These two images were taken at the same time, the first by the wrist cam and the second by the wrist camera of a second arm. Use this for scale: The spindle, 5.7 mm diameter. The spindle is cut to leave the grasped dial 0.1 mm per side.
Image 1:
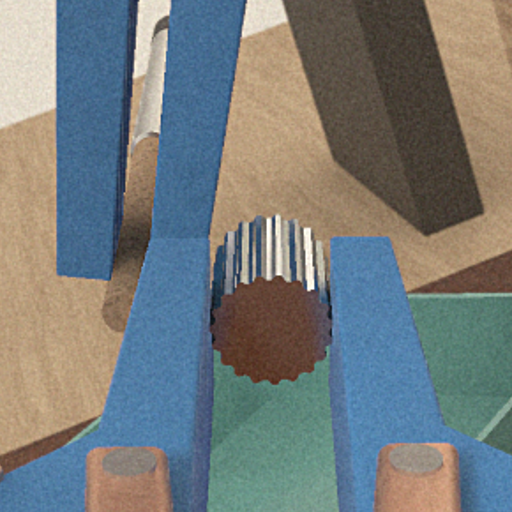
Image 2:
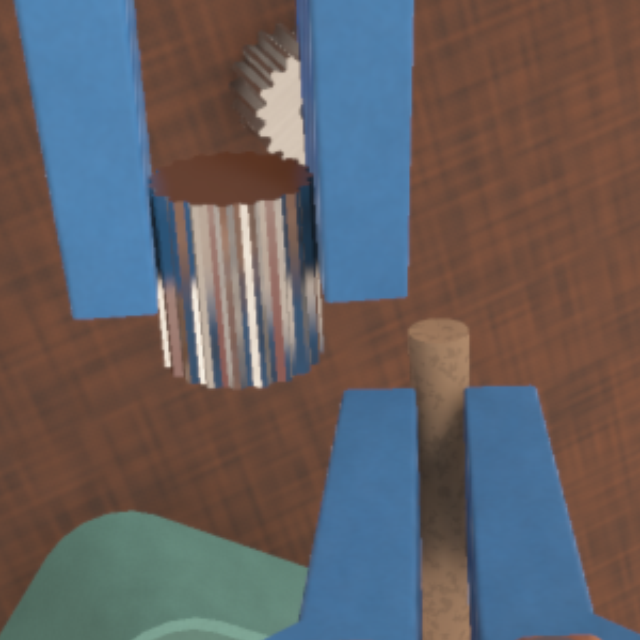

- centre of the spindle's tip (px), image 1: (124, 313)
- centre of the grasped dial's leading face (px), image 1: (271, 266)
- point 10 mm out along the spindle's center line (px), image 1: (117, 352)
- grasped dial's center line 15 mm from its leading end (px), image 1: (271, 325)
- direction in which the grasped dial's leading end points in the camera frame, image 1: [-0.03, -0.47, 0.88]
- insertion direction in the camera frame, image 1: [-0.03, -0.47, 0.88]
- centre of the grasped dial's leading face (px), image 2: (244, 355)
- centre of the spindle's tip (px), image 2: (438, 330)
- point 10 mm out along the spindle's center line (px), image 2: (436, 230)
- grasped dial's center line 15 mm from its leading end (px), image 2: (231, 193)
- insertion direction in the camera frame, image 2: [0.00, 0.87, 0.50]
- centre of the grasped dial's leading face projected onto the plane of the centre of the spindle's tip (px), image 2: (246, 377)
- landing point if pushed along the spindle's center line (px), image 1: (270, 258)
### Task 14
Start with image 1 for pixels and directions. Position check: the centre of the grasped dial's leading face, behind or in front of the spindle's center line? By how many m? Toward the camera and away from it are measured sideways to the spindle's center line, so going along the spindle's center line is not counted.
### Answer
in front, 0.0092 m
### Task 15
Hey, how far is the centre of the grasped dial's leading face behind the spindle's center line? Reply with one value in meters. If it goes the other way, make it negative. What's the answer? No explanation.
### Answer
-0.0092
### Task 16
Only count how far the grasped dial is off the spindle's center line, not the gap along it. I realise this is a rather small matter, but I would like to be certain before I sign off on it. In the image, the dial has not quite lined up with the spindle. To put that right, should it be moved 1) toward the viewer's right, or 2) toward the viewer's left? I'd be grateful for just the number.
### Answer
2
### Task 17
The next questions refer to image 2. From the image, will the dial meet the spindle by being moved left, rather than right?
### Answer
No
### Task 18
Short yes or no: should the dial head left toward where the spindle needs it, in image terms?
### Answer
No
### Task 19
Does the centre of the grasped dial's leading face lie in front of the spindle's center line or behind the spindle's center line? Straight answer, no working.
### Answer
in front
